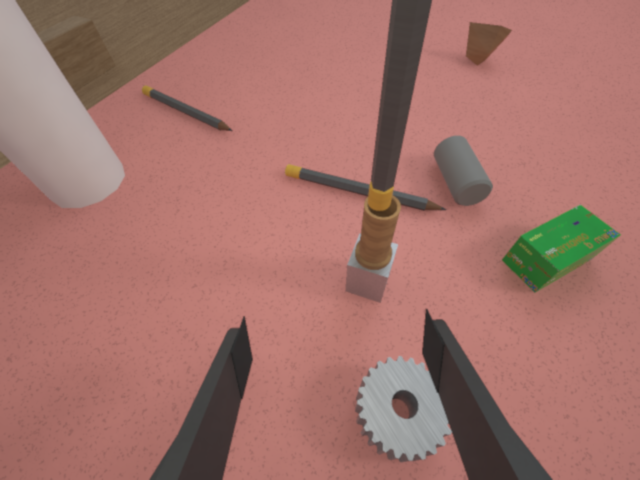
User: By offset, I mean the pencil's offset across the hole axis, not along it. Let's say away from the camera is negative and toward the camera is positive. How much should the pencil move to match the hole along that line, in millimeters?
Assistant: -6.0 mm
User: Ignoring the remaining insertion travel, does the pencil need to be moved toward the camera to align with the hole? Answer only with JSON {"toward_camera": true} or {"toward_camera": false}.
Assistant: {"toward_camera": false}
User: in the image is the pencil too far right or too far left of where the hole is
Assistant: too far left
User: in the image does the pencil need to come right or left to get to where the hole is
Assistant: right
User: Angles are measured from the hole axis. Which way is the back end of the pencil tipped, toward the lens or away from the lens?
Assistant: Toward the lens
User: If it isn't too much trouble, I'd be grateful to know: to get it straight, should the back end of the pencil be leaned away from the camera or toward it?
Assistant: Away
